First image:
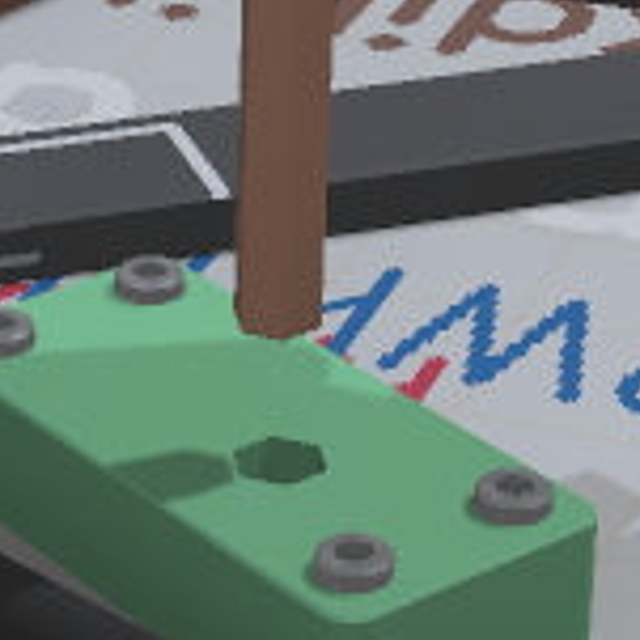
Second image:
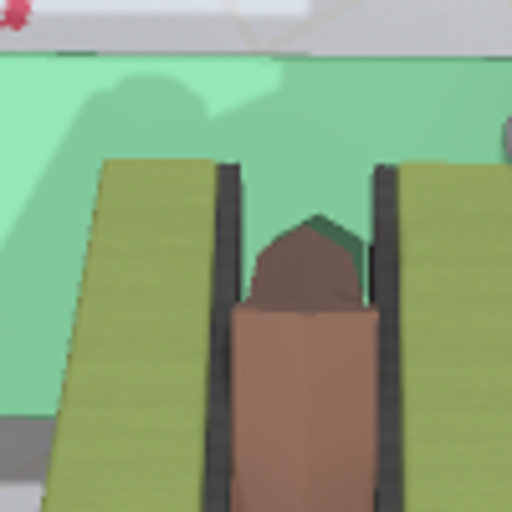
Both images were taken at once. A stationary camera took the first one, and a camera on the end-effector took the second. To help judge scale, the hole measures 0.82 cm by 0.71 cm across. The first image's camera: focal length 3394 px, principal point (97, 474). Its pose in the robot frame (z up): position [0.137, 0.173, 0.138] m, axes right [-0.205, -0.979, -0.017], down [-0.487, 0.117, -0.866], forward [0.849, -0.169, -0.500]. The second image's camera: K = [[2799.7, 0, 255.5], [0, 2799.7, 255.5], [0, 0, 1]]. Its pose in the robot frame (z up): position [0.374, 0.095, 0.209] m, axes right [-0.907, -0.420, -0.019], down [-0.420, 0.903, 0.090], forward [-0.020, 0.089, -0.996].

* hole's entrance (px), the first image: (279, 460)
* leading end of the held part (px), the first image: (277, 323)
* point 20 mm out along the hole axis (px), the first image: (282, 235)
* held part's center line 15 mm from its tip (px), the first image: (283, 147)
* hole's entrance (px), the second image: (317, 267)
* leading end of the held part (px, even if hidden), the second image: (304, 277)
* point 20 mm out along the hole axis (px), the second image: (318, 295)
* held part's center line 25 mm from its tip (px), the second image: (304, 307)
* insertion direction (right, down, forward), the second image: [0.02, -0.09, 1.00]
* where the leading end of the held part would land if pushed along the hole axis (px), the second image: (304, 261)
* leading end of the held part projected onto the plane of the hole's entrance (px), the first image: (275, 454)
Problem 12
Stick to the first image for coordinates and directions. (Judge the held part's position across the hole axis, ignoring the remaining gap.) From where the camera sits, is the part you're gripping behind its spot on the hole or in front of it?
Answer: Behind
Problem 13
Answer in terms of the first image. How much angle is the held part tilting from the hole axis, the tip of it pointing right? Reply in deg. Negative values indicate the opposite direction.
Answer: -1
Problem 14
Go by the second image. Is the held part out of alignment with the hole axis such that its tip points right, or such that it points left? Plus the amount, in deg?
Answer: 0°
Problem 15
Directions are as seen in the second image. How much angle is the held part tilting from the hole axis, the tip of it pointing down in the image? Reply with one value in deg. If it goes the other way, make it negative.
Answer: 1
